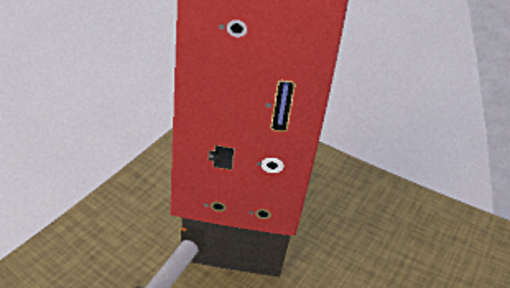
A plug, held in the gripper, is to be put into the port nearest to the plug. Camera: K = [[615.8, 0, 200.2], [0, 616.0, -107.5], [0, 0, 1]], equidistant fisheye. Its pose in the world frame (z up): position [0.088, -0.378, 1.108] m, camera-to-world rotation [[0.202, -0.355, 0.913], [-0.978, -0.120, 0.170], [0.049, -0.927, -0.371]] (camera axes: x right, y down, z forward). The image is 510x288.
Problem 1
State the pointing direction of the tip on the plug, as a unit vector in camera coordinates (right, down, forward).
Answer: [0.46, -0.21, 0.86]
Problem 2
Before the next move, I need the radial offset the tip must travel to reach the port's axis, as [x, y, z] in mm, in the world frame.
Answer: [0.0, 3.9, -0.3]
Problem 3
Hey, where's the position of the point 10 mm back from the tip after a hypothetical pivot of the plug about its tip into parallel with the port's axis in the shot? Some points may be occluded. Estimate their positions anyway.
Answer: (180, 281)
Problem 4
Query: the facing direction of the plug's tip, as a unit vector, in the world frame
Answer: [0.96, -0.28, -0.10]
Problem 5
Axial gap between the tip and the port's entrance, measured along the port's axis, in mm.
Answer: 87.7 mm
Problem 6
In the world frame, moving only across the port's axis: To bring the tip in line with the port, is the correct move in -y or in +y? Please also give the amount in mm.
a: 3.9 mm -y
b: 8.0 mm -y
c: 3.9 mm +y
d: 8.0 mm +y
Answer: c
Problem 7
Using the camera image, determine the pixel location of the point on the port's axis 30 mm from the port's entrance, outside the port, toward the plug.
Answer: (220, 84)
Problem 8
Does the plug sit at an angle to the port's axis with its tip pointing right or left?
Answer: right
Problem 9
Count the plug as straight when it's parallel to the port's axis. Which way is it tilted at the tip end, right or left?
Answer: right
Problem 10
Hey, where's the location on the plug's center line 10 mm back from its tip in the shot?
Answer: (167, 274)
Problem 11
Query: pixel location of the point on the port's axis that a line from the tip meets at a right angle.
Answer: (173, 242)
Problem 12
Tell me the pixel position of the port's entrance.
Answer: (236, 28)
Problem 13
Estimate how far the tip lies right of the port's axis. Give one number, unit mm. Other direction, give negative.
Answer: 3.8
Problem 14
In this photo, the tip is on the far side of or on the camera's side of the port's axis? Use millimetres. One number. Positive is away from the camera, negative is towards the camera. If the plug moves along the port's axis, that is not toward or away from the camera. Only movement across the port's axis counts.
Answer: -0.7
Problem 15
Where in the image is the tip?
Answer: (191, 245)
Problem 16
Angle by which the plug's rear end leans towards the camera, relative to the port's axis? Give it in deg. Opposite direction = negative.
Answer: 3.8
